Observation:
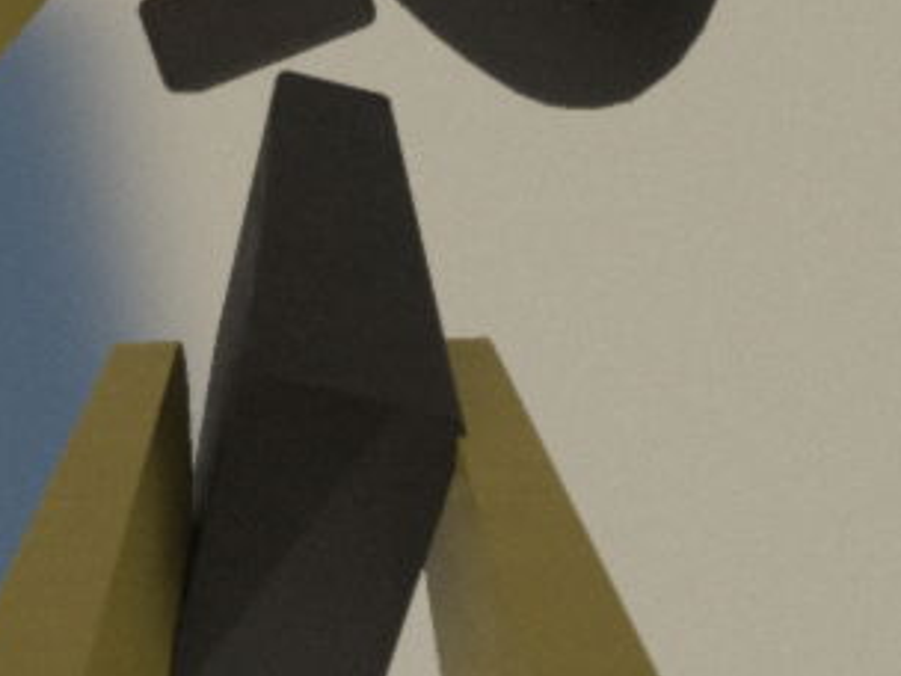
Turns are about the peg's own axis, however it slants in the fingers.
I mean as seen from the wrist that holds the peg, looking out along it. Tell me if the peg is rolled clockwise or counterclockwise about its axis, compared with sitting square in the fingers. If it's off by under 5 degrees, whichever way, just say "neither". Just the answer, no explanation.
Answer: clockwise

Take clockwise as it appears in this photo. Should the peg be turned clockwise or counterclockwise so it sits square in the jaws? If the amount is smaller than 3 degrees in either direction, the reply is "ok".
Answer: counterclockwise

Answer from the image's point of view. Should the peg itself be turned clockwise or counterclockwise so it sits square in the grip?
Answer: counterclockwise

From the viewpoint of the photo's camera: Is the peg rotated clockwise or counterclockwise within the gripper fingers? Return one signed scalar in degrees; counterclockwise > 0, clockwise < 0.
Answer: -14
